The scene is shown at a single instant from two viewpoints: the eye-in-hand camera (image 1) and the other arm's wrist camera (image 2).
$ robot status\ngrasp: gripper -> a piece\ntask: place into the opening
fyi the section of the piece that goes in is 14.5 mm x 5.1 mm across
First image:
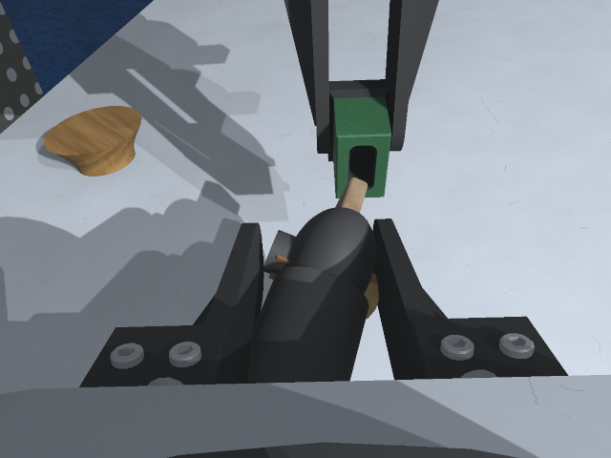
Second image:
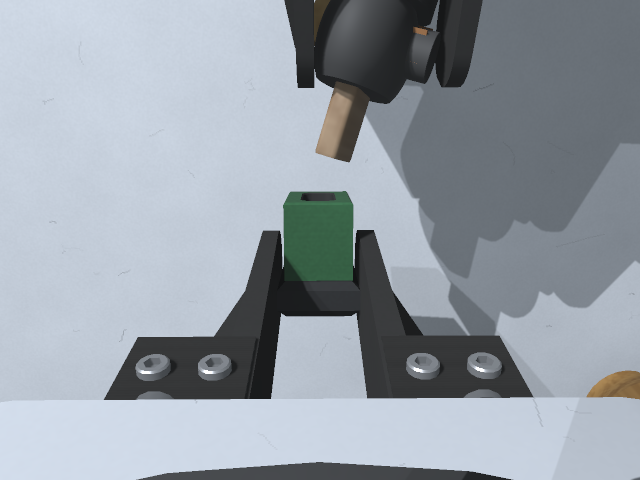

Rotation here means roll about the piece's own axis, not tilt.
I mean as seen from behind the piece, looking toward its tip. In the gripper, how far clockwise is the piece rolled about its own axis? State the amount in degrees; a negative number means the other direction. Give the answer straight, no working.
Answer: 17

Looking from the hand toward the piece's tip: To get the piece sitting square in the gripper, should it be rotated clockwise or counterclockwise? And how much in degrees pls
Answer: counterclockwise, 17 degrees
